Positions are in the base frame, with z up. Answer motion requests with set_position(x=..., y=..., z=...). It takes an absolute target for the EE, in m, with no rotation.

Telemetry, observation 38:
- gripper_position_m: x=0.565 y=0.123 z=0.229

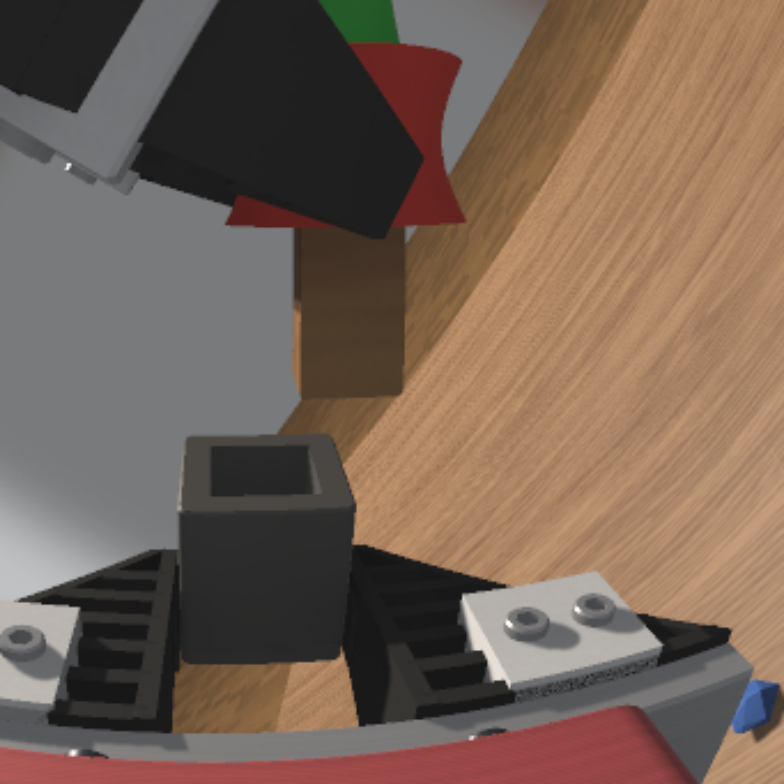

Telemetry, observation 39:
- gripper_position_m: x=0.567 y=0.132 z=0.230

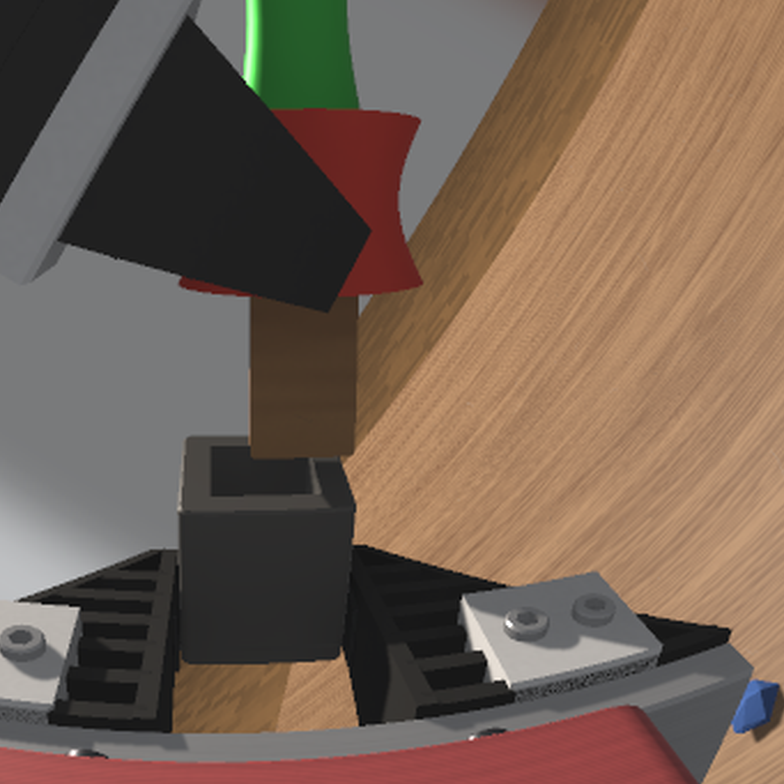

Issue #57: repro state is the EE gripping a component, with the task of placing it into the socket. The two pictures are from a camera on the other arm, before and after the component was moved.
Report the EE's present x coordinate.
0.567 m

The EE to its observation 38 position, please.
set_position(x=0.565, y=0.123, z=0.229)
